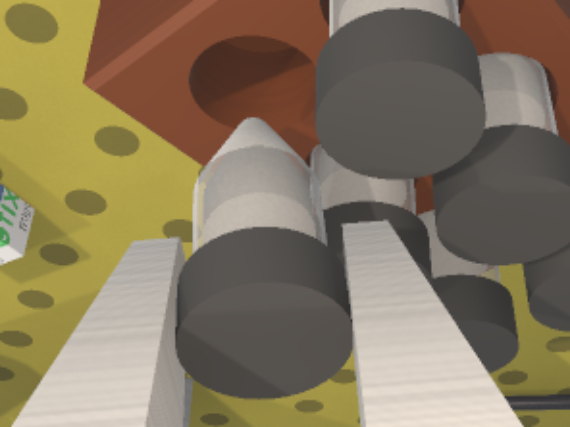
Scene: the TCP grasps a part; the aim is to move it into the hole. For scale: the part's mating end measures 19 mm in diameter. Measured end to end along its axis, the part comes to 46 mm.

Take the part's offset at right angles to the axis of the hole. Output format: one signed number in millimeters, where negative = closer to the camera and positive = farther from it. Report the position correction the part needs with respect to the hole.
-3

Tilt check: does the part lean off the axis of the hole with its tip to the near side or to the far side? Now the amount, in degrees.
far side, 11 degrees

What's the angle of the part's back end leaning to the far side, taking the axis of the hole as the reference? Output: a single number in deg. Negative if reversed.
-11

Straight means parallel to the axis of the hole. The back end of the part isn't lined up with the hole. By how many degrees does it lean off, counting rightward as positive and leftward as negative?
+4°

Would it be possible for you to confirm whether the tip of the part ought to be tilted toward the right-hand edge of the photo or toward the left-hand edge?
It ought to be tilted toward the right-hand edge.

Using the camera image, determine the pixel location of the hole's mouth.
[255, 86]

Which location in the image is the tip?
[253, 129]

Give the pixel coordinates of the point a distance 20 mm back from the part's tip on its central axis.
[258, 209]

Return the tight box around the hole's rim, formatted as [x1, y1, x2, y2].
[189, 35, 321, 132]

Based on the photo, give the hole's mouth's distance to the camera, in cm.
15.6 cm

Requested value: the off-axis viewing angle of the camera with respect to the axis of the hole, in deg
44 degrees

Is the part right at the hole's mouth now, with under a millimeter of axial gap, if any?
no

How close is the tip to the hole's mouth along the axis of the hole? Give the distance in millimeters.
7 mm

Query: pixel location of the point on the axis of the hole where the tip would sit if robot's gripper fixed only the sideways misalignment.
[253, 118]

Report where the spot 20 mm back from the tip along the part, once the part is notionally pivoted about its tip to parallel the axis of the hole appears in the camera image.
[247, 226]
